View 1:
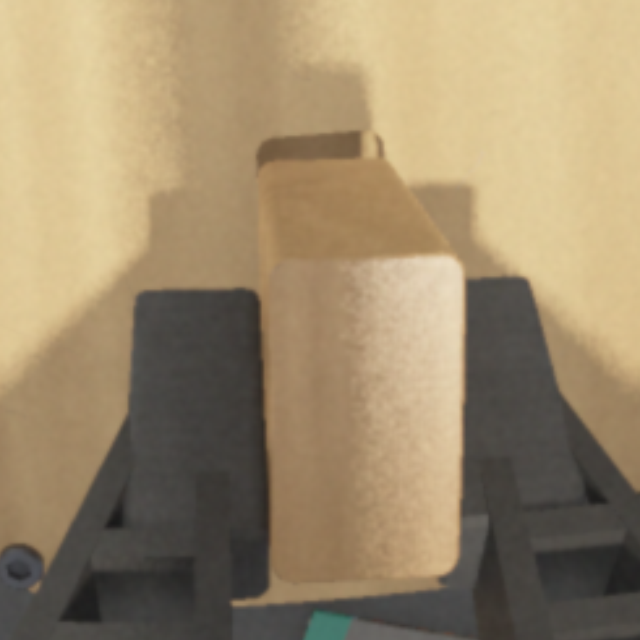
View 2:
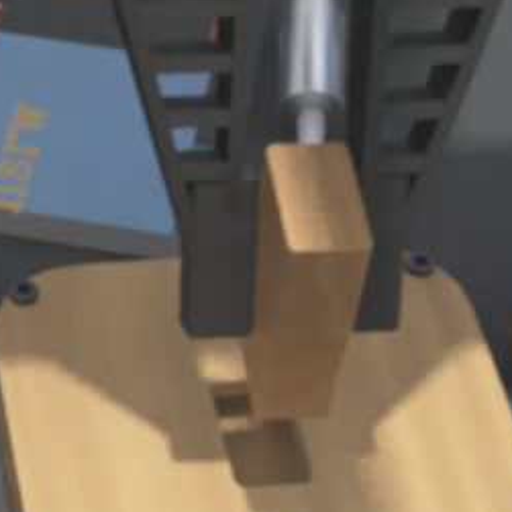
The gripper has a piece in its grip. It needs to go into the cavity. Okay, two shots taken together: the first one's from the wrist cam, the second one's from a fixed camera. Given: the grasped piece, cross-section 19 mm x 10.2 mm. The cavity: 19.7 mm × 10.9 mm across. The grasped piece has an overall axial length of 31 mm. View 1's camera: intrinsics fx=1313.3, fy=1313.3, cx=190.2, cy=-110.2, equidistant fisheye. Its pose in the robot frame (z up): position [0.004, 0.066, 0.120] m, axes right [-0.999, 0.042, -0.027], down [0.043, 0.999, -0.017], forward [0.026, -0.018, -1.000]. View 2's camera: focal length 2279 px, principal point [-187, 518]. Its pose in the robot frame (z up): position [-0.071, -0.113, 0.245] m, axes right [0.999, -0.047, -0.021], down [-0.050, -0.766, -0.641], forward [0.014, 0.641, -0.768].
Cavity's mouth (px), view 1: [326, 245]
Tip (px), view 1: [327, 281]
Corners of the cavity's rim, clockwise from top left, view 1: [255, 138], [383, 128], [394, 346], [270, 356]
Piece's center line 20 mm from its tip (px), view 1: [350, 364]
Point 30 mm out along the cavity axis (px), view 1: [361, 360]
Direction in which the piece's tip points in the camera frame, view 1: [0.03, 0.04, 1.00]
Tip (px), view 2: [282, 365]
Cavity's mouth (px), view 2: [261, 431]
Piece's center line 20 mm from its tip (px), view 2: [305, 258]
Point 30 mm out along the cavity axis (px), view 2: [291, 273]
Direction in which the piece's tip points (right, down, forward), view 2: [0.02, 0.62, 0.78]
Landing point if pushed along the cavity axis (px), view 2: [268, 435]
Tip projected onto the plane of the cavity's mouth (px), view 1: [315, 237]
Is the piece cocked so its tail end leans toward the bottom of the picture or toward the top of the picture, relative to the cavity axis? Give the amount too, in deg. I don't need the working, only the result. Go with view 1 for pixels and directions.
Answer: 1° up
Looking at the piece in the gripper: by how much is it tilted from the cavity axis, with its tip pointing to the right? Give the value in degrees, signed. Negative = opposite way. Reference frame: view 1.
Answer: 0
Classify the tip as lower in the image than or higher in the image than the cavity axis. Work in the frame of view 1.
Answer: Higher
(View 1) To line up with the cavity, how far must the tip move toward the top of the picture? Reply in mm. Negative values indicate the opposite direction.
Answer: -0.7
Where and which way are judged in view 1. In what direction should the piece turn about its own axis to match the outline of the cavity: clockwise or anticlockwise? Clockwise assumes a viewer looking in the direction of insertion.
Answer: Anticlockwise
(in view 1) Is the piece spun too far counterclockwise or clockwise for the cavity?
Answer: Clockwise
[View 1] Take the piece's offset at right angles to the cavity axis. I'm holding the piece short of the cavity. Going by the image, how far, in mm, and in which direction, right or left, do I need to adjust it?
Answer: 1.0 mm, right
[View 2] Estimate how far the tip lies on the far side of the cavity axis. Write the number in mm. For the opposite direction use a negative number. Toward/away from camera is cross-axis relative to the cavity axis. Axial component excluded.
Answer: -0.4
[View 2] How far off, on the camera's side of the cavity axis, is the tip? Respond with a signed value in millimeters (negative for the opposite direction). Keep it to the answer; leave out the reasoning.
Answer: +0.4
